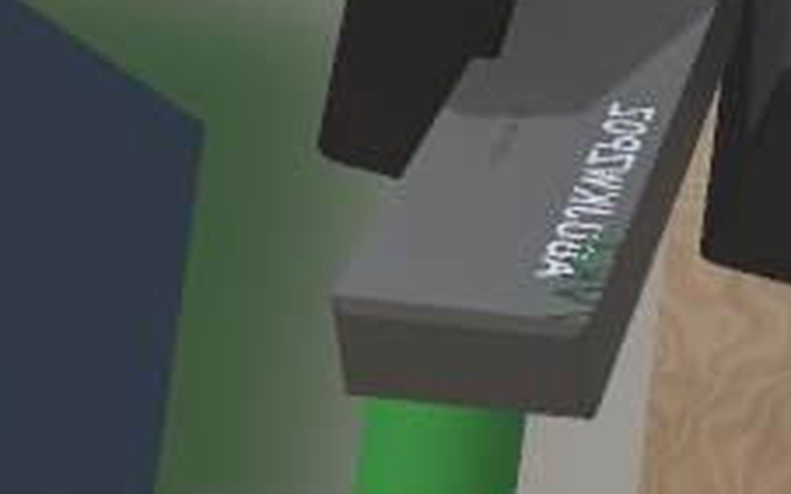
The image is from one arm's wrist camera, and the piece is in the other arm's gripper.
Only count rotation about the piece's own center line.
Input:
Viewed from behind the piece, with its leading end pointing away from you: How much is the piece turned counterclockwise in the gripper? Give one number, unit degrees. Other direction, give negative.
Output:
-16
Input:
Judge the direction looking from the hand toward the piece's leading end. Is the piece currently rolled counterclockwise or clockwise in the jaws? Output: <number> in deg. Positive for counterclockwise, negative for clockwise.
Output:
-16
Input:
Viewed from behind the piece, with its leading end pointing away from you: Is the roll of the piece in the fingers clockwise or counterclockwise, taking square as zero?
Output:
Clockwise
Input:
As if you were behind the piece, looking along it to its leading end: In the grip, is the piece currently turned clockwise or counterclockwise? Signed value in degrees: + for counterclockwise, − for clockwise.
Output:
-16
